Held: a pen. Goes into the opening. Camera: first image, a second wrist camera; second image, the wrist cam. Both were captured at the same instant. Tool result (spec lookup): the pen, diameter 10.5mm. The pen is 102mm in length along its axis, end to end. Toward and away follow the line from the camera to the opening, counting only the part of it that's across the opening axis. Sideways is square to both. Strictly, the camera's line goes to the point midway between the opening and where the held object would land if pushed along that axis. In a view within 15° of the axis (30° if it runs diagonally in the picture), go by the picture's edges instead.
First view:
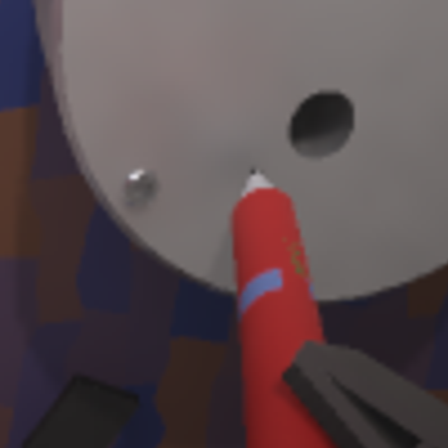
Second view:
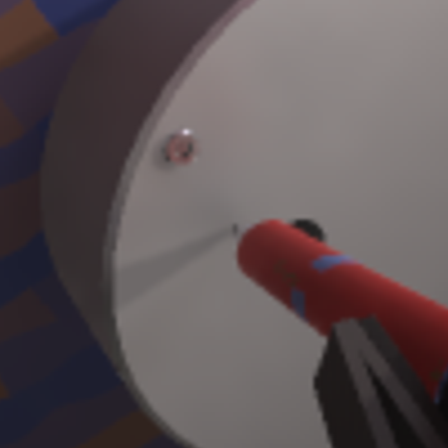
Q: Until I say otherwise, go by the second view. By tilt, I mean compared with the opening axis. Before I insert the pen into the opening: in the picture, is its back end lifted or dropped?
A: Lifted
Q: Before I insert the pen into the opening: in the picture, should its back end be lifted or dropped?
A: Dropped
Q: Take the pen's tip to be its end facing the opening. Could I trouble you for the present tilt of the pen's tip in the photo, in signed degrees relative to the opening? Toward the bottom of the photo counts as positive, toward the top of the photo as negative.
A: +2°
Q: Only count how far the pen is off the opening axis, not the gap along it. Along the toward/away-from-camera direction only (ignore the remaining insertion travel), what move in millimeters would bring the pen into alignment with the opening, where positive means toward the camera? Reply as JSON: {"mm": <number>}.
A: {"mm": -14.0}
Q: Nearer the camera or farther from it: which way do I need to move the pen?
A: Farther from it.
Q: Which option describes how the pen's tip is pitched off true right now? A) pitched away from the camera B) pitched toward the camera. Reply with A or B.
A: A
